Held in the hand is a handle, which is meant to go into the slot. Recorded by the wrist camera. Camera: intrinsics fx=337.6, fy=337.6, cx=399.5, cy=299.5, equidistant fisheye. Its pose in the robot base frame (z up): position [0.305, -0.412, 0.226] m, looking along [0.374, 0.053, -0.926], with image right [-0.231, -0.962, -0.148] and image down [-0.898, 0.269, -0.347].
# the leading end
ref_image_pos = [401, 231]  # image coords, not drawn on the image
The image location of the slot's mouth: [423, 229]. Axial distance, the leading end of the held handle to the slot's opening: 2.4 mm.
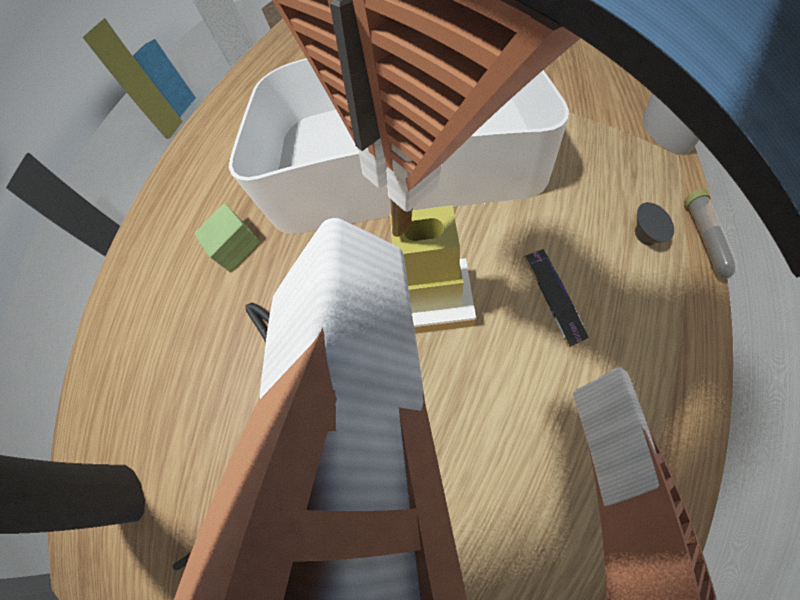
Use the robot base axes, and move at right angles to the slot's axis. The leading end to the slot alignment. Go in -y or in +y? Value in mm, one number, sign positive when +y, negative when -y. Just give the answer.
-9.7
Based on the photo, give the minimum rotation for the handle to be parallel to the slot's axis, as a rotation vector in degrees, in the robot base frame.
[-6, 10, 0]
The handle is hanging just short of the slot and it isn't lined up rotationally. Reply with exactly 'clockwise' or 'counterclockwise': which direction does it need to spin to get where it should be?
clockwise
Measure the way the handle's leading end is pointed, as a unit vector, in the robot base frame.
[0.17, 0.11, -0.98]
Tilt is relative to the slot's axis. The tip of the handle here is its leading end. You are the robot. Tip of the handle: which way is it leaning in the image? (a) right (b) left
b
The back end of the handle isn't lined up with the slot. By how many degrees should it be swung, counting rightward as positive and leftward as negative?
-7°
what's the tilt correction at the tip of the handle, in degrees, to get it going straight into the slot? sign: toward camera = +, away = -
+10°
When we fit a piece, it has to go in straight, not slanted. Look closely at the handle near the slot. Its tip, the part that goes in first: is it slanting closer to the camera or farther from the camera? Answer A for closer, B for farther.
B
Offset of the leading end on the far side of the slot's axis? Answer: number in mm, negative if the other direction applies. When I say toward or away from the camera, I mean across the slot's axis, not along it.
-0.4
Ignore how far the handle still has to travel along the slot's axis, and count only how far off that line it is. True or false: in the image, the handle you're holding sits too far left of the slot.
True
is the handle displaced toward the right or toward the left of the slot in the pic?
toward the left
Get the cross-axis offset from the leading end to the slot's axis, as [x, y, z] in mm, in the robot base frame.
[-0.3, -9.7, 0.0]
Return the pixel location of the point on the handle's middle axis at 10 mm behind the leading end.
[402, 221]
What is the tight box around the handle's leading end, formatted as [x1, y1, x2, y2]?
[396, 226, 407, 236]
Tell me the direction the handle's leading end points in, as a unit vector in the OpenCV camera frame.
[0.00, 0.21, 0.98]
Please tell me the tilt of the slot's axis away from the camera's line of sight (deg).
33 degrees
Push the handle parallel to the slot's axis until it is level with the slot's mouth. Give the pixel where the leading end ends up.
[402, 234]
